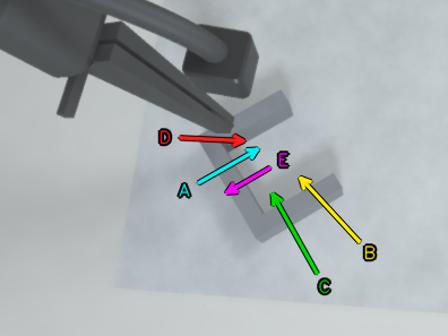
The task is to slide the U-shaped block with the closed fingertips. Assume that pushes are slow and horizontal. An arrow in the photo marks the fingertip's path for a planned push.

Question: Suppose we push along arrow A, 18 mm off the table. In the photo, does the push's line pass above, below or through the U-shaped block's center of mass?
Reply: Above it

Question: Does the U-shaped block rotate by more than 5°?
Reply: Yes.
